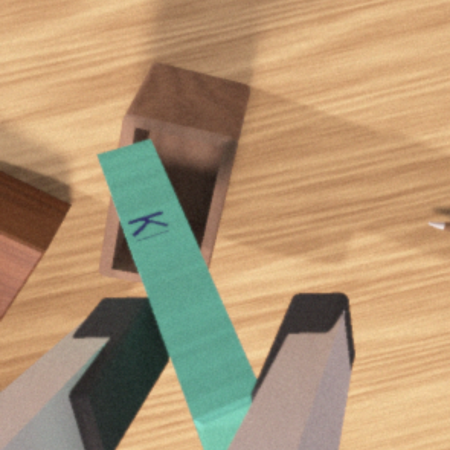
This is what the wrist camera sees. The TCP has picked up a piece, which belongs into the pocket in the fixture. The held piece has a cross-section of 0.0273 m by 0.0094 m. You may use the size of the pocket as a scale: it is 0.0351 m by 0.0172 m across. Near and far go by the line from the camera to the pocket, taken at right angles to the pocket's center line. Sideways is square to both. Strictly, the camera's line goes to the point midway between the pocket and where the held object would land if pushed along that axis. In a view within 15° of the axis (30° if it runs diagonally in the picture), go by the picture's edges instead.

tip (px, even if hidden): (140, 197)
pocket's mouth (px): (165, 209)
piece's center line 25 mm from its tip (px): (175, 286)
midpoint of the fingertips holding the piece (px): (230, 328)
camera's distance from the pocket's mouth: 18.5 cm
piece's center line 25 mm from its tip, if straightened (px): (109, 272)
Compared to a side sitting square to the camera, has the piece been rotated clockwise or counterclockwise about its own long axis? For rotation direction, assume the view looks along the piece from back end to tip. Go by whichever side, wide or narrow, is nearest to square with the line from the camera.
clockwise
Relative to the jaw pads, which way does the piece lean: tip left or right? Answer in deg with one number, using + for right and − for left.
-30
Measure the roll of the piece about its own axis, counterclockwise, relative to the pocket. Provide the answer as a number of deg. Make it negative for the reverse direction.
21
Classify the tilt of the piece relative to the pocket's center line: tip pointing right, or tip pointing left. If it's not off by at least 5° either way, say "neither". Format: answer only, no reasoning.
left
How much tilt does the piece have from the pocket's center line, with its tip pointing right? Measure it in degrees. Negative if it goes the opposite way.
-26
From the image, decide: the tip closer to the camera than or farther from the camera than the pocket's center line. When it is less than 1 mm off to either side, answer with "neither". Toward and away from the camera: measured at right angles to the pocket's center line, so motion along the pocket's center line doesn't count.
closer
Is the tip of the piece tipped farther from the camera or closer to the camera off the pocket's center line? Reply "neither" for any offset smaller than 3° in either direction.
neither
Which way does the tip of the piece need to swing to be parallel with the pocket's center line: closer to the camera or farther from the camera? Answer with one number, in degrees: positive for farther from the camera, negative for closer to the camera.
2
